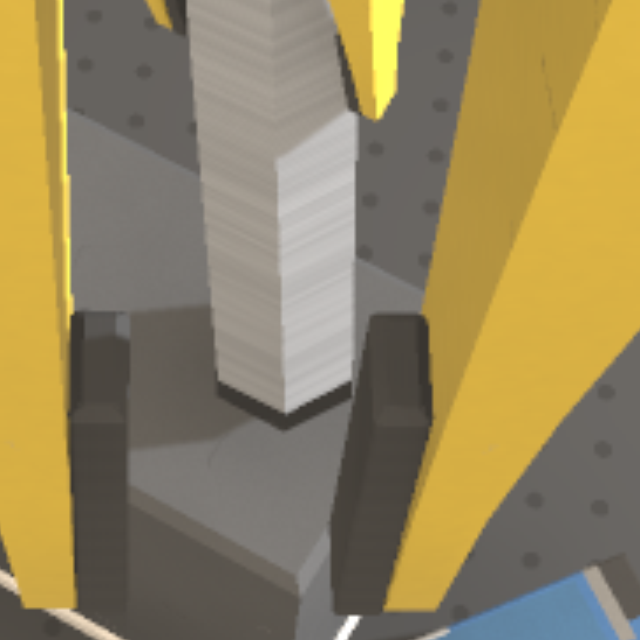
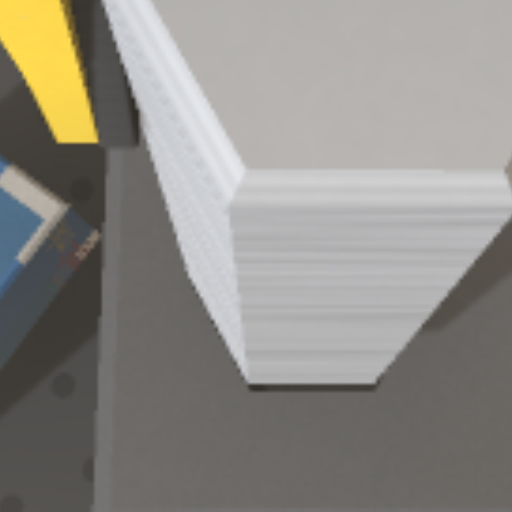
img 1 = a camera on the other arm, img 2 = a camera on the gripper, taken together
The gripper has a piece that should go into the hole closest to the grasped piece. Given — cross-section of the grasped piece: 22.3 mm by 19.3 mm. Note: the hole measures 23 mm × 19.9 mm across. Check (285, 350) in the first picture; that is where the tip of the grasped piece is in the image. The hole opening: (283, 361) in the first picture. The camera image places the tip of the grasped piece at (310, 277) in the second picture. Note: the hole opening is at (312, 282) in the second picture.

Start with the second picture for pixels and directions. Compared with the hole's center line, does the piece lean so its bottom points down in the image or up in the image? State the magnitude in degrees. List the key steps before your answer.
Bottom at (310, 277)
50 mm back along its center line: (329, 180)
If it were straight, that would be at (269, 172)
The difference has a component of 8.2 px down in the image
At about 15.16 px/mm, that's 8.2 / 15.16 = 0.5 mm
Its top leans asin(0.5 / 50) = 1° that way, so its bottom points up in the image
Answer: up, 1 degree
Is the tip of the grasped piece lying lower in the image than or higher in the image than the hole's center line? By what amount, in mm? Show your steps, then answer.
Bottom at (310, 277), hole at (312, 282)
Gap along the axis ≈ 3.5 mm
Pushed straight in, it lands at (312, 282)
Its miss has a component of 0.6 px down in the image
Scale that way ≈ 10.78 px/mm
Offset = 0.6 / 10.78 = 0.1 mm
Answer: lower, 0.1 mm
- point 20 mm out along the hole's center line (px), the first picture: (290, 297)
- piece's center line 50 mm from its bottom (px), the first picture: (278, 156)
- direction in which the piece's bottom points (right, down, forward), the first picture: [0.04, 0.50, 0.86]
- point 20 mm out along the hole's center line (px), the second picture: (300, 249)
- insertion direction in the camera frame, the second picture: [0.04, 0.32, 0.95]
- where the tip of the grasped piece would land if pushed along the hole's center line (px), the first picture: (283, 361)
